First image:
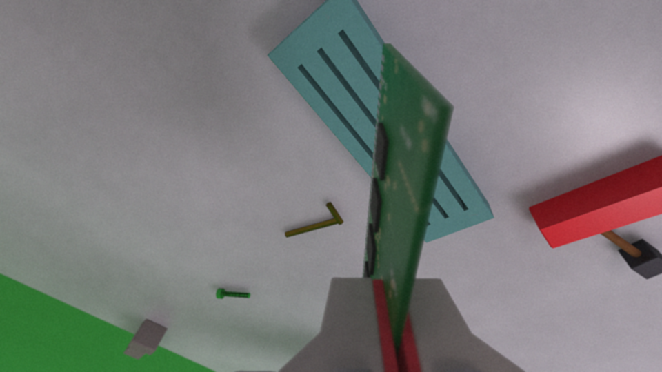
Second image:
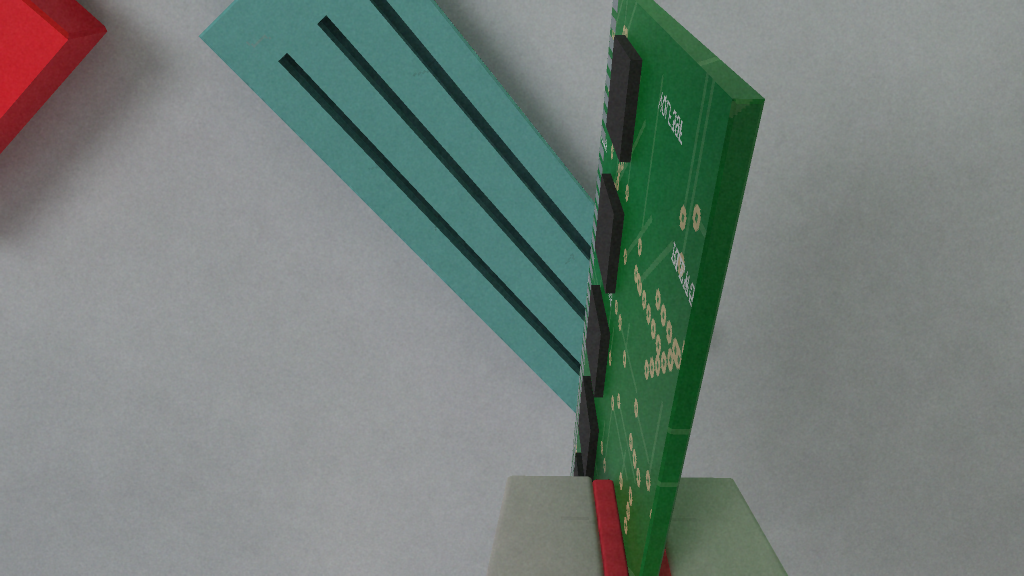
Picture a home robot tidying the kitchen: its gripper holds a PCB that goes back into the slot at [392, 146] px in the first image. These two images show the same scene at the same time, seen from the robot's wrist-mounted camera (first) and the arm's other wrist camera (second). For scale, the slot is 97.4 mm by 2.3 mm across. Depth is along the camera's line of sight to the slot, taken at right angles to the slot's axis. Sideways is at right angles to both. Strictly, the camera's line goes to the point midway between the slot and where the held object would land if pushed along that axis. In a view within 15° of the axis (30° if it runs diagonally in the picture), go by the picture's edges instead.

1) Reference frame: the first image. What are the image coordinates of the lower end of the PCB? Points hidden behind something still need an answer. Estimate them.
[369, 217]

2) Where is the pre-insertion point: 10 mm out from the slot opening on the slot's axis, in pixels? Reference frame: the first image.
[393, 159]

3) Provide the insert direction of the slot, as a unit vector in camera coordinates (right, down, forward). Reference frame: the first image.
[0.14, -0.62, 0.77]

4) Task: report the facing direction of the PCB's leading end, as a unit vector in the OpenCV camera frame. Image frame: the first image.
[0.01, -0.54, 0.84]

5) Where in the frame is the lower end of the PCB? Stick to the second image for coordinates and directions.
[587, 346]

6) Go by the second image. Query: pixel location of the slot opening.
[496, 215]

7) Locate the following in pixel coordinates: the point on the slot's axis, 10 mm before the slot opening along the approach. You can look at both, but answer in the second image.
[502, 233]

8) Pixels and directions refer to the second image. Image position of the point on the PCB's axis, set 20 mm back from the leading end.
[604, 449]

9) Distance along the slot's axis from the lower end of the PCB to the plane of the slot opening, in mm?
47 mm

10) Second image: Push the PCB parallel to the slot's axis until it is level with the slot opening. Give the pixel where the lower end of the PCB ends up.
[533, 228]

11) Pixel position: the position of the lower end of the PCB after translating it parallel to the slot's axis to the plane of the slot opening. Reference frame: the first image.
[374, 138]

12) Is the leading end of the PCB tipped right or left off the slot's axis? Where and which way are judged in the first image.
Left

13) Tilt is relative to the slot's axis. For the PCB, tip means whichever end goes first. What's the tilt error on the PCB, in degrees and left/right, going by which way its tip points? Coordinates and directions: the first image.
8° left

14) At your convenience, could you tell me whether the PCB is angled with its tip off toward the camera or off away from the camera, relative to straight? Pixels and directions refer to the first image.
Away

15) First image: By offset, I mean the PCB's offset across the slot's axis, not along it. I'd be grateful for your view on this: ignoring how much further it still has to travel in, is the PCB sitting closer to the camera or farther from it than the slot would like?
closer

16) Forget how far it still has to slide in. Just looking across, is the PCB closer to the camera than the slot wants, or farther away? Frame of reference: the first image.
closer

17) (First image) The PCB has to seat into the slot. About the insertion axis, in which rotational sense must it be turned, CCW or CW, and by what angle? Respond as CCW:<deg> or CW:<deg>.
CCW:39

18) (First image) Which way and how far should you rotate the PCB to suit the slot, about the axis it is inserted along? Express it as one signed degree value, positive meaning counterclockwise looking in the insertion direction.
+39°

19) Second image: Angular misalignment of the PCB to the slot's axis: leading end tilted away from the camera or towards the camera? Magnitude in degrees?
Towards, 3 deg
